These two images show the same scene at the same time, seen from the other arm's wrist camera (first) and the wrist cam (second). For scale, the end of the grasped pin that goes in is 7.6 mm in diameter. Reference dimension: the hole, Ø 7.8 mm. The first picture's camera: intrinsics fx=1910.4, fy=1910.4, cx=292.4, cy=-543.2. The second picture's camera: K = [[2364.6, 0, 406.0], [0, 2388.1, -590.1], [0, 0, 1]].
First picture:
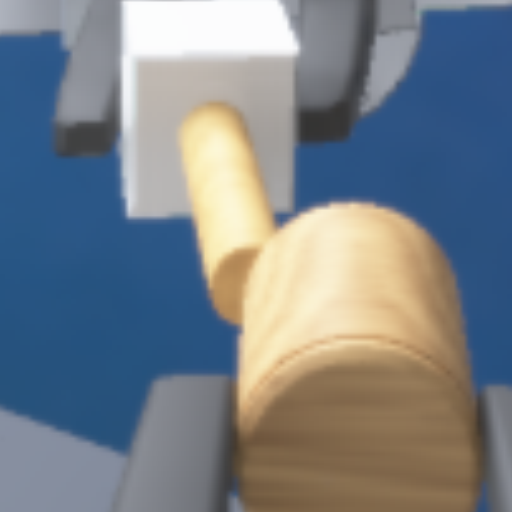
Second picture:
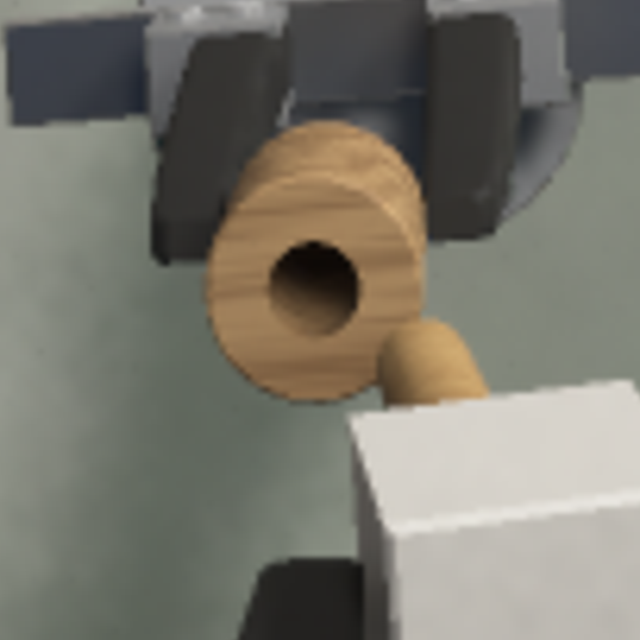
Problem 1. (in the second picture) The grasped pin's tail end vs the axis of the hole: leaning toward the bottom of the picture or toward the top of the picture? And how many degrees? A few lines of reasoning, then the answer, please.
Tip at (422, 368)
30 mm back along its center line: (485, 510)
If it were straight, that would be at (419, 501)
The difference has a component of 10.2 px toward the bottom of the picture
At about 15.89 px/mm, that's 10.2 / 15.89 = 0.6 mm
Its tail end leans asin(0.6 / 30) = 1° that way, so its tip points toward the top of the picture
=> down, 1 degree
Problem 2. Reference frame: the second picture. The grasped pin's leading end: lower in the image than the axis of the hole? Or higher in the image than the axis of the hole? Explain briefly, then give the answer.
Tip at (422, 368), hole at (313, 289)
Gap along the axis ≈ 10.7 mm
Pushed straight in, it lands at (423, 331)
Its miss has a component of 40.9 px toward the bottom of the picture
Scale that way ≈ 12.51 px/mm
Offset = 40.9 / 12.51 = 3.3 mm
=> lower
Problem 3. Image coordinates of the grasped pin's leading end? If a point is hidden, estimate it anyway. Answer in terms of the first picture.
(250, 285)
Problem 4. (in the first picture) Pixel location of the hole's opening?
(351, 306)
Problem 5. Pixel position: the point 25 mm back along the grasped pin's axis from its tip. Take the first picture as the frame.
(223, 174)
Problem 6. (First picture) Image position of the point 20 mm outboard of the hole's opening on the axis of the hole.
(347, 200)
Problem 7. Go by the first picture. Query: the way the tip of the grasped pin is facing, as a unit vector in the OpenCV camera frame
[0.14, 0.04, -0.99]
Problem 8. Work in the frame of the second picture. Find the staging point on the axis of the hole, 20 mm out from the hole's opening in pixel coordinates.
(300, 359)
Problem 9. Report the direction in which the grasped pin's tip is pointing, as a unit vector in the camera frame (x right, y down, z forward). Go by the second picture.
[-0.13, 0.09, 0.99]
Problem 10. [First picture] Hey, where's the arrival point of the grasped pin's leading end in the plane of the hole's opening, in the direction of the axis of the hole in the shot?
(247, 347)
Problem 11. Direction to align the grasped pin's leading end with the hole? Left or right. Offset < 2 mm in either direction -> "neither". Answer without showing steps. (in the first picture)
right
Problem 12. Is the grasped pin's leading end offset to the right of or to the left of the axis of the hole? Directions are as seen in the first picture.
left
